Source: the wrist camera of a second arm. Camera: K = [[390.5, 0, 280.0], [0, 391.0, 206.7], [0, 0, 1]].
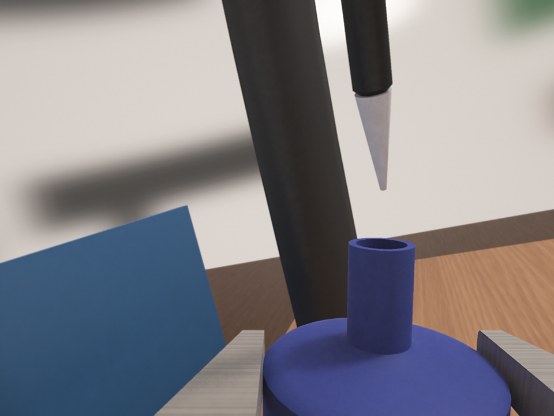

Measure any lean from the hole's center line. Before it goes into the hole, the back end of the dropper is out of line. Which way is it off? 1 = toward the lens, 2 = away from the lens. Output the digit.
1
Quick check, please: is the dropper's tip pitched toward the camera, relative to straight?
No
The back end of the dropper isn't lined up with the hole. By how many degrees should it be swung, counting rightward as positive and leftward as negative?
+7°
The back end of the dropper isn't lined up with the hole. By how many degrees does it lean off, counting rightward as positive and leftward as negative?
-7°
